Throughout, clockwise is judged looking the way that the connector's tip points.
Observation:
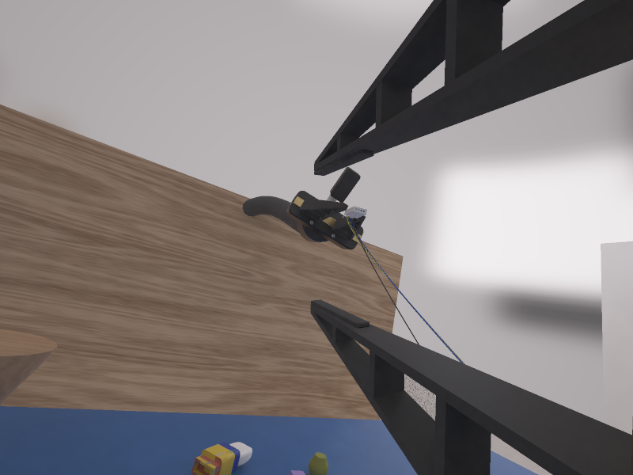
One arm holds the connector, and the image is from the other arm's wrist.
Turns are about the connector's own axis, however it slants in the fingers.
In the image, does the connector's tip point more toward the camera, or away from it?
Toward

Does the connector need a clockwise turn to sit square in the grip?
No
